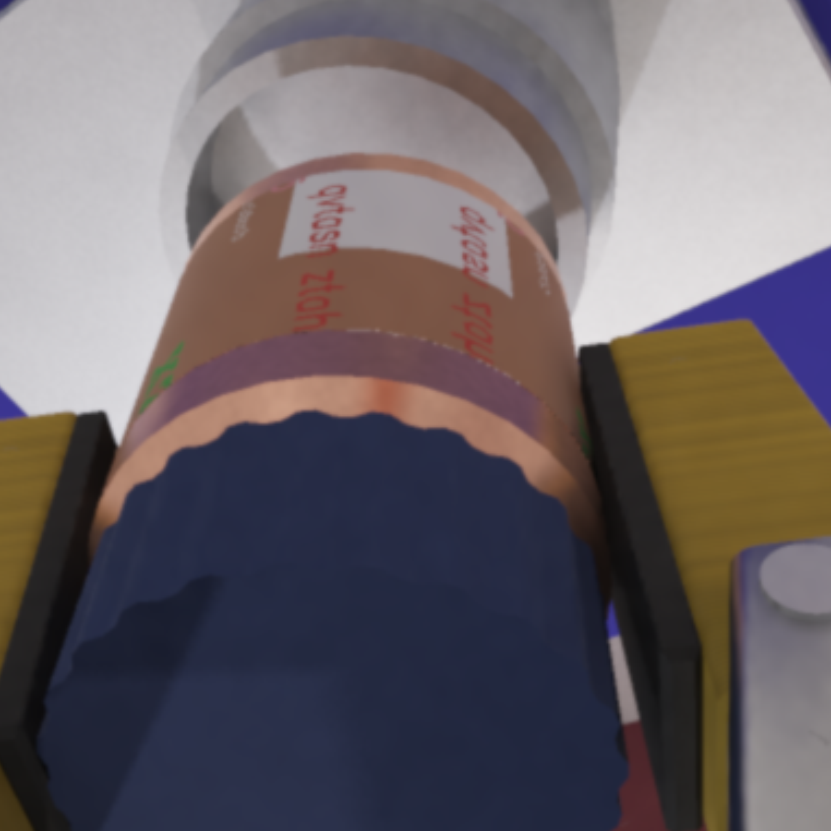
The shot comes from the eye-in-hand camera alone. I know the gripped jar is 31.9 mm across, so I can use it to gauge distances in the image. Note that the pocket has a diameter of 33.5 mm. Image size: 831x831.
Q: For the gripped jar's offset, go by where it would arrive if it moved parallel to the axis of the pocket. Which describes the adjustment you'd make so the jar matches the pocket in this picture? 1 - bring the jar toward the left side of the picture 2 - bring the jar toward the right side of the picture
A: 1
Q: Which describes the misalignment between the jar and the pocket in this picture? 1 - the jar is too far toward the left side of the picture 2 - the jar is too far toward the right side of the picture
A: 2
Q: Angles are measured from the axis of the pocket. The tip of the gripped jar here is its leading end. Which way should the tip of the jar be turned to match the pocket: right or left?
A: Right
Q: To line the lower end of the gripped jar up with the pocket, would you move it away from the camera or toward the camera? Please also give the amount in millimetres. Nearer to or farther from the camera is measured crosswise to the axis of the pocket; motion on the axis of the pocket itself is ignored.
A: 0.7 mm toward
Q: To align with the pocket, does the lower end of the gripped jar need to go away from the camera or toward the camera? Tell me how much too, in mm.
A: 0.7 mm toward
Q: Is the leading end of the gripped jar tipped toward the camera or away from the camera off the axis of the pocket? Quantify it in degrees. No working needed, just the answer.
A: 5° away
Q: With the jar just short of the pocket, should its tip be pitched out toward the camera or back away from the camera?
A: Out toward the camera
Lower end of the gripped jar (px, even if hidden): [372, 322]
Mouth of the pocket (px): [367, 245]
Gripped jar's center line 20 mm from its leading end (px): [359, 472]
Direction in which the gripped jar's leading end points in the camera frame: [0.05, -0.54, 0.84]
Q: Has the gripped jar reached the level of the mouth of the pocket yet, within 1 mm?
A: No
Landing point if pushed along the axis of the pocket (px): [392, 261]
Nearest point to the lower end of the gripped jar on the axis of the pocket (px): [345, 306]
